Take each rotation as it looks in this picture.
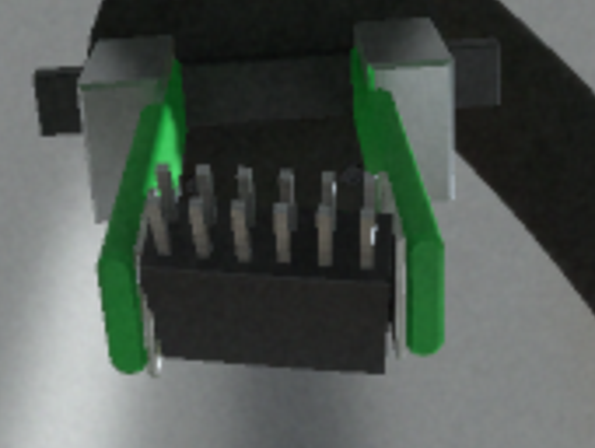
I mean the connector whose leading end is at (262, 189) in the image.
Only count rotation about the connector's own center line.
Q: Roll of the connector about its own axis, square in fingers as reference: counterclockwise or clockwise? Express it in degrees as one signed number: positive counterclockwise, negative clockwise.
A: -9
